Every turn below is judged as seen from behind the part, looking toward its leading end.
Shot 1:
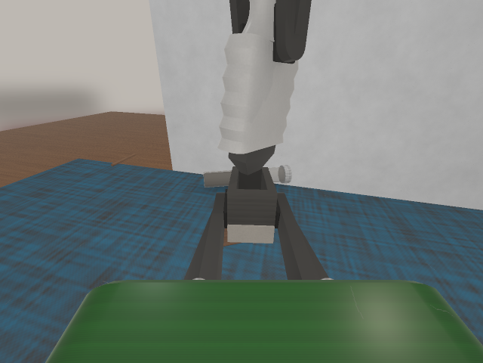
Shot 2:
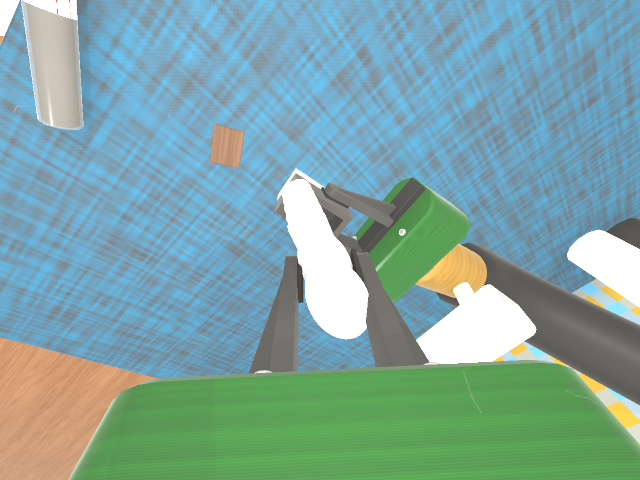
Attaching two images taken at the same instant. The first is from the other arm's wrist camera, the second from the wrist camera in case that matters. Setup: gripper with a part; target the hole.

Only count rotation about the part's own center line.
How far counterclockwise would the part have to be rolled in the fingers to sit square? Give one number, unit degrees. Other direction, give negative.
-20
